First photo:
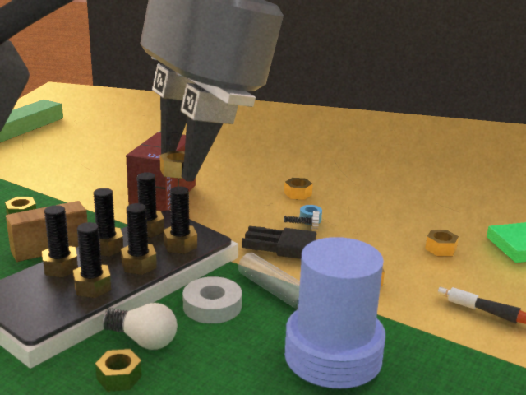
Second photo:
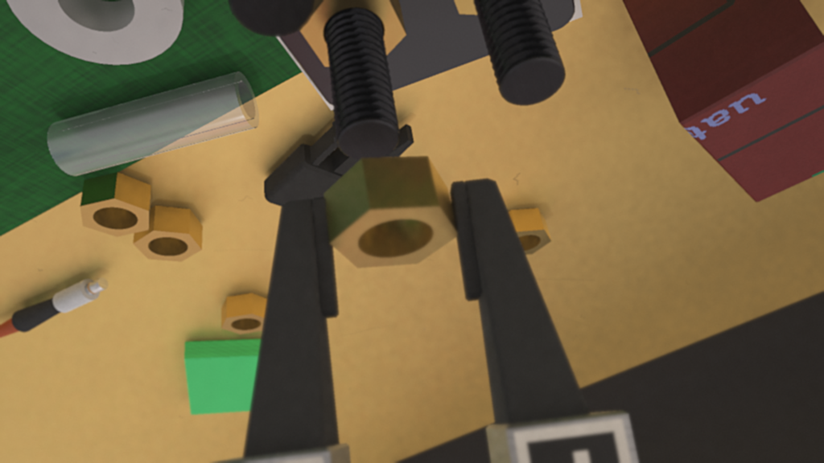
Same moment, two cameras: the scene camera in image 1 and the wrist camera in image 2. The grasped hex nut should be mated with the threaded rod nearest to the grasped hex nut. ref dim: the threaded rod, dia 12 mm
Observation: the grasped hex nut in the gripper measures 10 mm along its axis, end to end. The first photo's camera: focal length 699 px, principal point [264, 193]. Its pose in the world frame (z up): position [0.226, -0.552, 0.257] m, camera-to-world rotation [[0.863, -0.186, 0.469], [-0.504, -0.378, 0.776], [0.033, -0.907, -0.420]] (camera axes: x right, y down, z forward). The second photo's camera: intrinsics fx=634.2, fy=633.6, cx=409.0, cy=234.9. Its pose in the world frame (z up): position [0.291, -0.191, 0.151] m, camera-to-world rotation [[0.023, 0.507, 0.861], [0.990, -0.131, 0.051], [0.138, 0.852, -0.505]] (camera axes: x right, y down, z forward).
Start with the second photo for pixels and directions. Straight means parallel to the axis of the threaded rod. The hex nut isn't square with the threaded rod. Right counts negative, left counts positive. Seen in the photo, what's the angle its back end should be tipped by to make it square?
1.6°
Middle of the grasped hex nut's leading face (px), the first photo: [177, 172]
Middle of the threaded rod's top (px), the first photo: [179, 189]
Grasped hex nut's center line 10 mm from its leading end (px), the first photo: [177, 156]
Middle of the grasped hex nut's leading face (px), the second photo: [386, 189]
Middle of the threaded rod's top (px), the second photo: [369, 142]
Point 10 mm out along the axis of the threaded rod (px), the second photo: [375, 185]
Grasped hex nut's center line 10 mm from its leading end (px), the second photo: [395, 238]
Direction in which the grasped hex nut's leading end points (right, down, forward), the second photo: [-0.17, -0.86, 0.48]
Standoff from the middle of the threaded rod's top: 0.0111 m
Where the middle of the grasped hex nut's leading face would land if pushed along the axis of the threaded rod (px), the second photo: [379, 140]
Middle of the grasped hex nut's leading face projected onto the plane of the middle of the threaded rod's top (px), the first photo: [178, 188]
